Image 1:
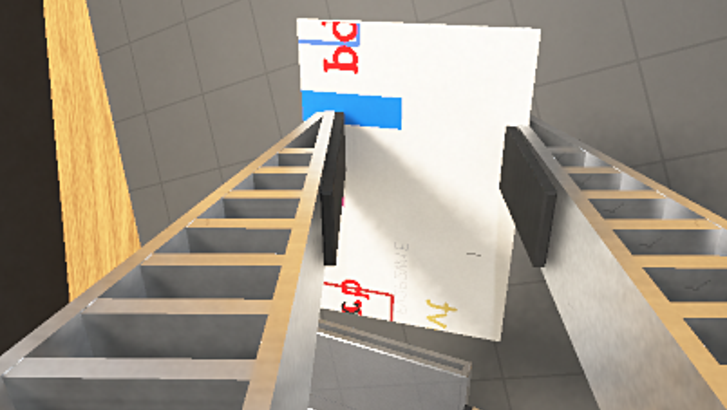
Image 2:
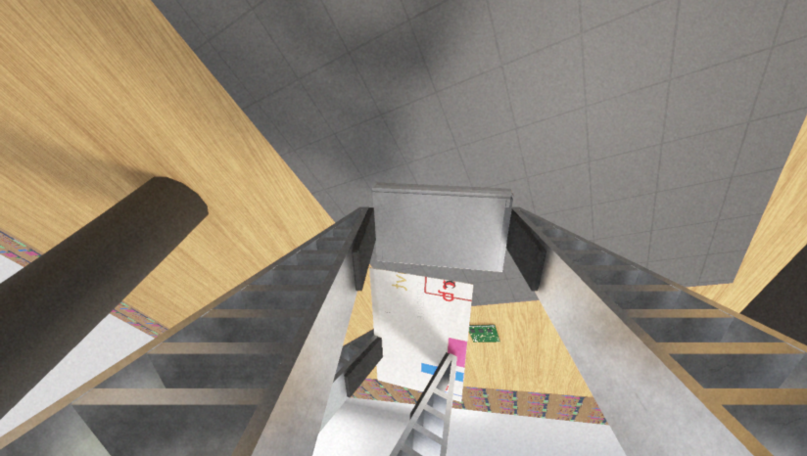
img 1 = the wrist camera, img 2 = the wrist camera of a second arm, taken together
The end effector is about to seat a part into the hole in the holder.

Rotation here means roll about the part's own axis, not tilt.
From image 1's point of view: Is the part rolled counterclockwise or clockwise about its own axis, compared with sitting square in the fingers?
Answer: Clockwise
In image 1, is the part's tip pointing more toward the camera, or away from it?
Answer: Away
